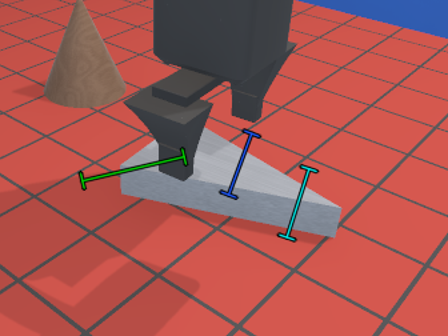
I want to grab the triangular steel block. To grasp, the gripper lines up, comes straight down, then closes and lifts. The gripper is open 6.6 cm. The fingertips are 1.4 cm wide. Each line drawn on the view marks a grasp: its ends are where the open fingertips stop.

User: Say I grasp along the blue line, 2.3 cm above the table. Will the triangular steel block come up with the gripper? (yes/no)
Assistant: no
